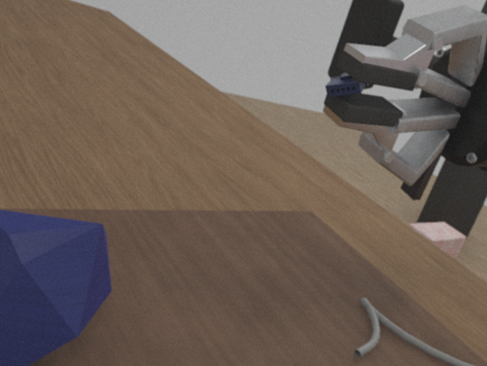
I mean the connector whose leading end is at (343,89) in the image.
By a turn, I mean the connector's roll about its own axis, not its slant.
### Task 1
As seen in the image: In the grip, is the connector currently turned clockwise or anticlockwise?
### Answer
anticlockwise
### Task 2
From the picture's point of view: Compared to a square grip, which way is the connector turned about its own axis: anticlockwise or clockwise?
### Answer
anticlockwise
